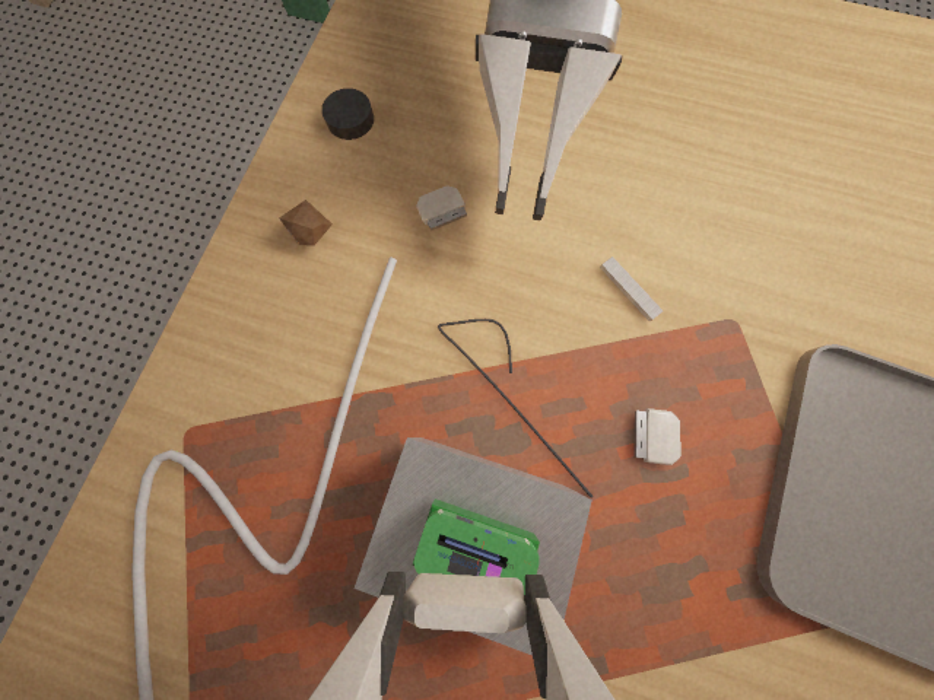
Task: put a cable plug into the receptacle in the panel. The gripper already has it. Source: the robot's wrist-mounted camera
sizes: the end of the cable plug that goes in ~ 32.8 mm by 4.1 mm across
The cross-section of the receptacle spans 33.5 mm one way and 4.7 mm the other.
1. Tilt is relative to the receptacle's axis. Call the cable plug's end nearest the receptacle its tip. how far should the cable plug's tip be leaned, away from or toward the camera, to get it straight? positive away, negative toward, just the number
-2°
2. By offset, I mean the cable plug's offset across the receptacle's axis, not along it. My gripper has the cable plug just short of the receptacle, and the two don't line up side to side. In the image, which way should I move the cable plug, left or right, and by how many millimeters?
Right, 1.1 mm
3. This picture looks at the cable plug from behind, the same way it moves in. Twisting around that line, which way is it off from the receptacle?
Counterclockwise.
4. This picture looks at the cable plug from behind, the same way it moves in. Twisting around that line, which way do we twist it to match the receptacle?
Clockwise.
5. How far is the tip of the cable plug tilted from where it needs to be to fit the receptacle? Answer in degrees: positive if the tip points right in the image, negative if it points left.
+5°
